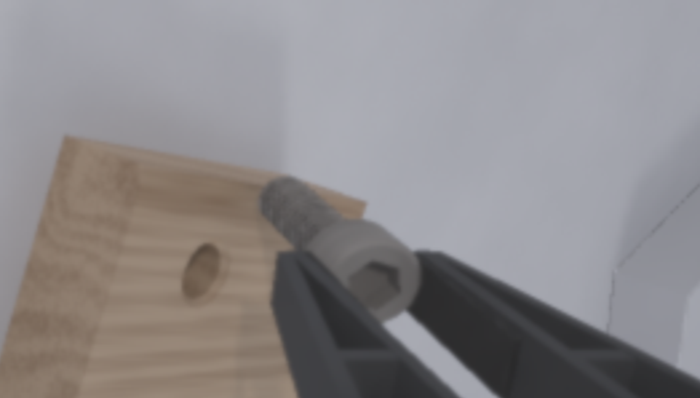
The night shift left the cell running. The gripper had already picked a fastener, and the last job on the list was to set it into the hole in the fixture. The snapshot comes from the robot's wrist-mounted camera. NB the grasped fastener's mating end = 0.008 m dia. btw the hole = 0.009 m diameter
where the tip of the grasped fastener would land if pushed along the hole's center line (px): [264, 192]
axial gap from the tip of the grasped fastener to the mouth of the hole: 3 mm
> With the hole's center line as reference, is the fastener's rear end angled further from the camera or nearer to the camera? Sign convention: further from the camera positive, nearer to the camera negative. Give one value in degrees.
-30
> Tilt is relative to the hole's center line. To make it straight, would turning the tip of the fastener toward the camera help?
Yes
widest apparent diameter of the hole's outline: 59 px
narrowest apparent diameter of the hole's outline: 34 px
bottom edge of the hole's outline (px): [194, 301]
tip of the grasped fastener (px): [283, 198]
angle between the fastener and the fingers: 0 deg
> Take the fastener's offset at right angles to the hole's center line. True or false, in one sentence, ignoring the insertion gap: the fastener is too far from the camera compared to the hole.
True, it is too far from the camera.
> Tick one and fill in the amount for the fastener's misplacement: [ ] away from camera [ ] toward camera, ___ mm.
Away from camera, 6 mm
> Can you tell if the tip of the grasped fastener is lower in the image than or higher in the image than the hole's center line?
higher
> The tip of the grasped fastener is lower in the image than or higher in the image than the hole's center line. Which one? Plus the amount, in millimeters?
15 mm higher
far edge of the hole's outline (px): [222, 279]
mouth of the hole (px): [206, 273]
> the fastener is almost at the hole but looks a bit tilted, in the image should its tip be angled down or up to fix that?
its tip should be angled down.
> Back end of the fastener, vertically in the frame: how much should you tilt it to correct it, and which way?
14°, up
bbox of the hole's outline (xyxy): [186, 245, 226, 301]
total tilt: 33 deg
